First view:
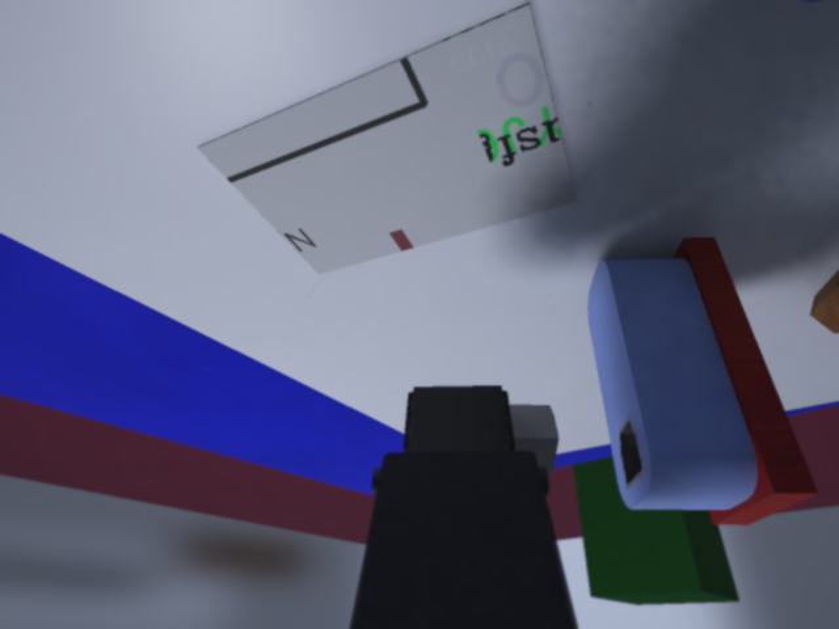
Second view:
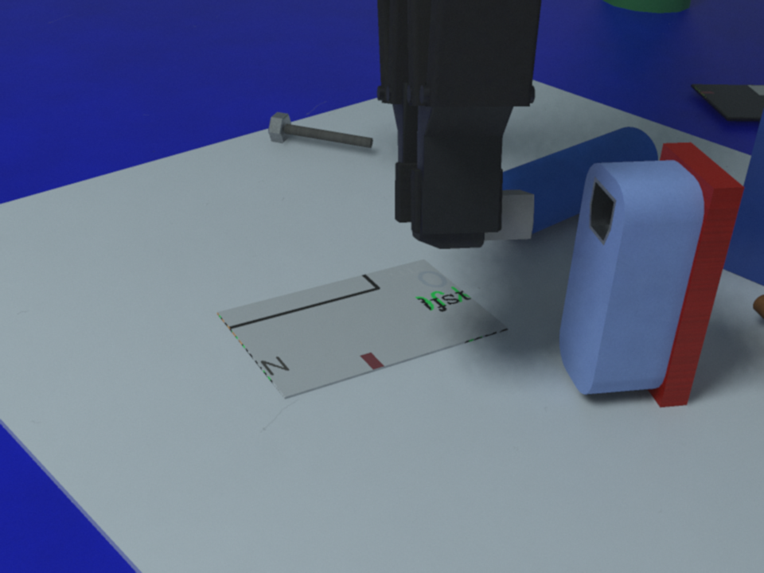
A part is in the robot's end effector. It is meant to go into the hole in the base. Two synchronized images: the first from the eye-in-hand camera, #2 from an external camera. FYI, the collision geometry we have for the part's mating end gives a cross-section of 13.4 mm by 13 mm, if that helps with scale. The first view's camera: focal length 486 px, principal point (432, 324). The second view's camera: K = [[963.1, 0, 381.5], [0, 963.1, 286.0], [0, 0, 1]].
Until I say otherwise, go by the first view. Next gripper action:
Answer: Twist the part 19.5° clockwise, as seen from its back end. Move the part 3.9 mm down in the image and 4.3 mm farther from the camera. Then guide it straight in.
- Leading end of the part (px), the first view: (551, 435)
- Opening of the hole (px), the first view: (629, 451)
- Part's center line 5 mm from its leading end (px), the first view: (532, 435)
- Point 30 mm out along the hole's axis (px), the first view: (513, 451)
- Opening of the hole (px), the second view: (600, 212)
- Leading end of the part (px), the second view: (526, 214)
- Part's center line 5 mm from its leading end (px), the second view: (510, 214)
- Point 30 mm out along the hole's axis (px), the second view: (501, 217)
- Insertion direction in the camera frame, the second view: [0.98, -0.06, 0.19]
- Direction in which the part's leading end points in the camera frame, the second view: [0.99, -0.05, 0.16]
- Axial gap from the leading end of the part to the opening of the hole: 20.5 mm
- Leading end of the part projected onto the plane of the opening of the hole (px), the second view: (592, 211)
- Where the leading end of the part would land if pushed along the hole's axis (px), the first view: (633, 436)
